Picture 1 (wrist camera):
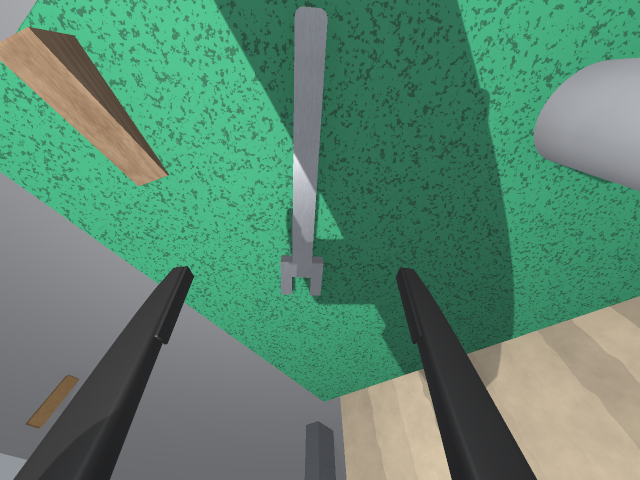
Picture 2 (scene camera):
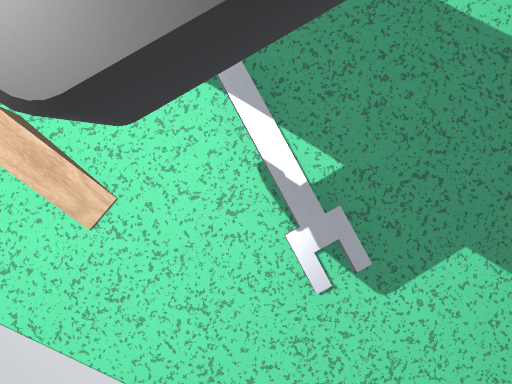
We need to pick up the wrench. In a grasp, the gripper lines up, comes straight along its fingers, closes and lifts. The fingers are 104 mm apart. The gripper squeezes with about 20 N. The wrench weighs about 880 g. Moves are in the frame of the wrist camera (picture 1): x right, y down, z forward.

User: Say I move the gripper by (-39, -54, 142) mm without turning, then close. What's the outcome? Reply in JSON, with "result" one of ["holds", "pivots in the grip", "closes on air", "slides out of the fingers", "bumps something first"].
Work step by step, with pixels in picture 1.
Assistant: Open fingertips: (224, 204) and (320, 205)
Their height above the table: 8 mm
Way in: clear.
The fingers overlap it by 7 mm from their tips.
Width at the pads: 24 mm
Once gripped, the pads press on it head-on.
Weight: about 880 g
Center of mass: (304, 204)
The pads can hold that.
Answer: {"result": "holds"}

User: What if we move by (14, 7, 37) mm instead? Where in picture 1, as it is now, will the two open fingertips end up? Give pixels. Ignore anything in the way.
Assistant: (243, 274) and (401, 275)

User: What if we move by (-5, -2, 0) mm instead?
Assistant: (180, 266) and (387, 268)

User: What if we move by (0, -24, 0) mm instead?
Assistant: (191, 222) and (397, 224)

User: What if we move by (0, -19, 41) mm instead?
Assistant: (223, 235) and (378, 236)

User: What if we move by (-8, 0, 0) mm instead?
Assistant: (174, 270) and (381, 272)

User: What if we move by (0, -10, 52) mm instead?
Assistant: (229, 247) and (375, 248)

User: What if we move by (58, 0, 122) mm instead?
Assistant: (313, 255) and (417, 256)

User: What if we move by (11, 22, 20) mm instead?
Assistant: (227, 305) and (405, 305)
